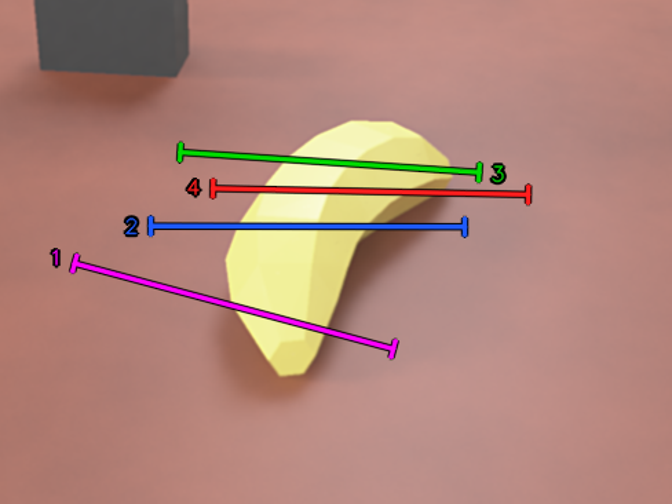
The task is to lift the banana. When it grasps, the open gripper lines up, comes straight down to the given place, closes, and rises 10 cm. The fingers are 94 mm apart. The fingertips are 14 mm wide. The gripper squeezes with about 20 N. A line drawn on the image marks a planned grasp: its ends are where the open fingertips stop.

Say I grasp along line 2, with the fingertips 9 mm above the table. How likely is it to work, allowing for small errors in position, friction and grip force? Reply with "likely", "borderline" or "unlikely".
likely
